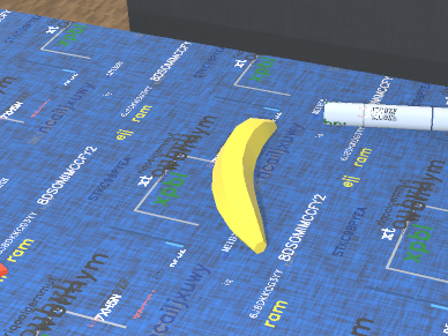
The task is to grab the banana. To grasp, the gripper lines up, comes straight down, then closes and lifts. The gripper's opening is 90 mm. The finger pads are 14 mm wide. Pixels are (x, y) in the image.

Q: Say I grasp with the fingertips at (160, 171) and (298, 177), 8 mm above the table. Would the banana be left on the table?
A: No.
